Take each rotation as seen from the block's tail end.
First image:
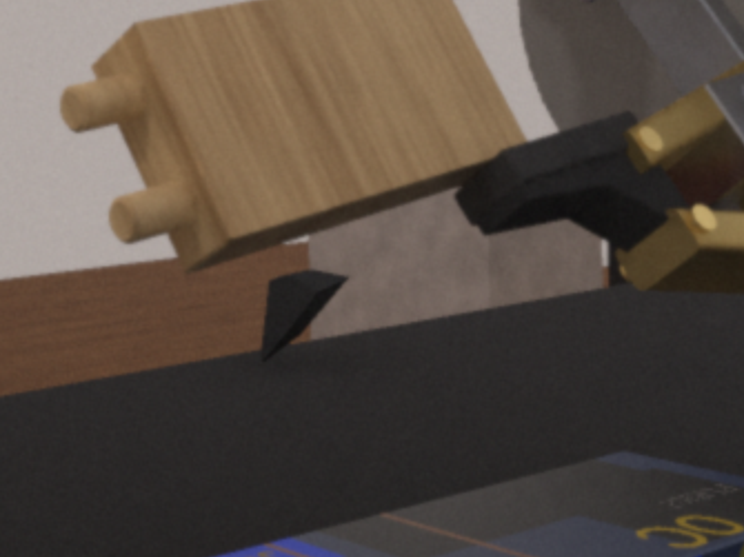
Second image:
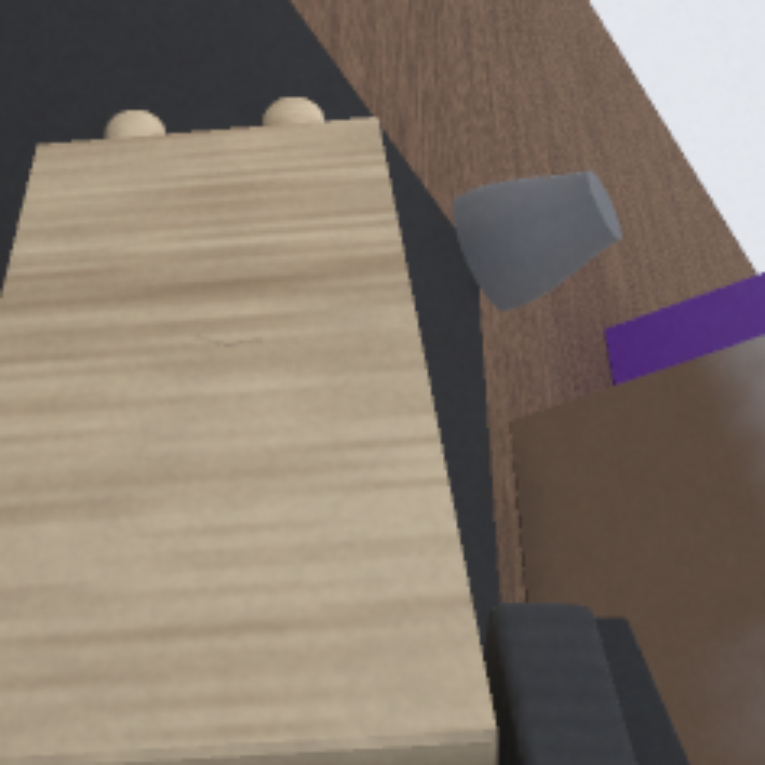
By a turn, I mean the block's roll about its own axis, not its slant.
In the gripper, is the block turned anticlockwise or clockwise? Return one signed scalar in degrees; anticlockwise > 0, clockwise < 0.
6.6

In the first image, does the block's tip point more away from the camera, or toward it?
toward

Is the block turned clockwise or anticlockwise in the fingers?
anticlockwise
